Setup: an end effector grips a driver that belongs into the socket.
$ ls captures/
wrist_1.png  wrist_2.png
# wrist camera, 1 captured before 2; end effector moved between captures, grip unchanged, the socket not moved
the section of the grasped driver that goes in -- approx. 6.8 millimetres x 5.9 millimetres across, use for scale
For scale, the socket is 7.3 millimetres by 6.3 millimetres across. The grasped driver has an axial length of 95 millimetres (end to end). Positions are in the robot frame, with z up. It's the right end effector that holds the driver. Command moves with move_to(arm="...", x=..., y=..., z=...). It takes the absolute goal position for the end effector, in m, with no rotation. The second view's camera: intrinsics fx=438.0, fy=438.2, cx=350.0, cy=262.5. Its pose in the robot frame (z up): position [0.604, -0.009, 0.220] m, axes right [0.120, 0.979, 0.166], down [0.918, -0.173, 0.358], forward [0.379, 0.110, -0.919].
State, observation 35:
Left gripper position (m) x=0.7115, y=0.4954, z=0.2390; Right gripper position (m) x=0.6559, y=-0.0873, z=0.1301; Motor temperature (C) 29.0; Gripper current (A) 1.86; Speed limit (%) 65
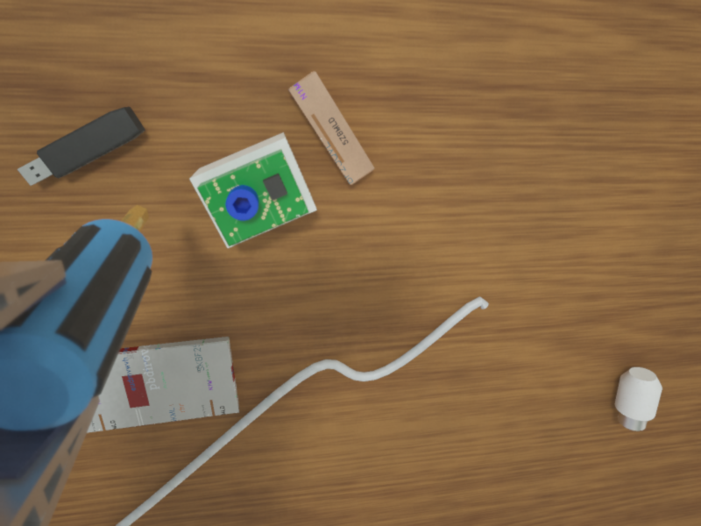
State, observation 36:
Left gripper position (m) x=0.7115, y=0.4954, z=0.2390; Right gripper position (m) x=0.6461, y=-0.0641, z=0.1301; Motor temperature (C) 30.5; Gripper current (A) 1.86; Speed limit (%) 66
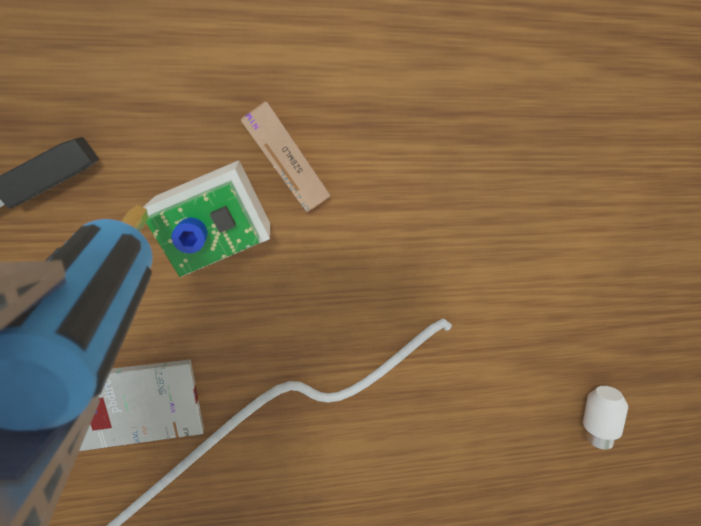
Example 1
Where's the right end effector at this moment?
x=0.6461, y=-0.0641, z=0.1301
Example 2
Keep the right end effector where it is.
move_to(arm="right", x=0.6461, y=-0.0641, z=0.1301)
